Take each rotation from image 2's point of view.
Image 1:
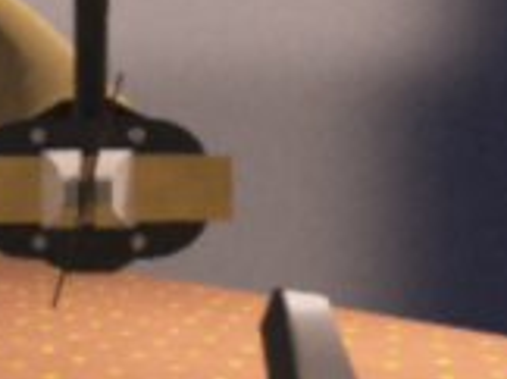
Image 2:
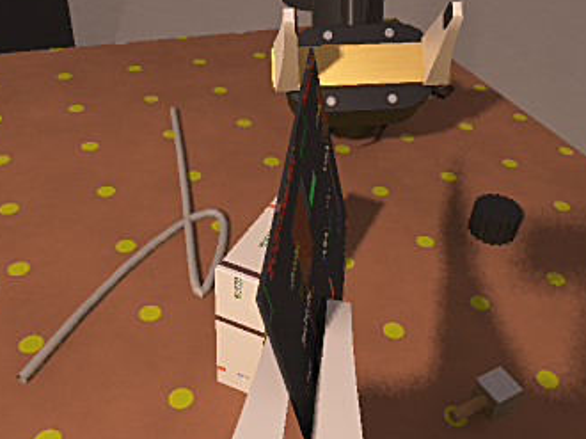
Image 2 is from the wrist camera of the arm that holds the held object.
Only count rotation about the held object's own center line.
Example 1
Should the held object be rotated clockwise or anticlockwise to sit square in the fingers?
clockwise
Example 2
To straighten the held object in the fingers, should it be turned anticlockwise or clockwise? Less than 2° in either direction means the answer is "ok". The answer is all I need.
clockwise
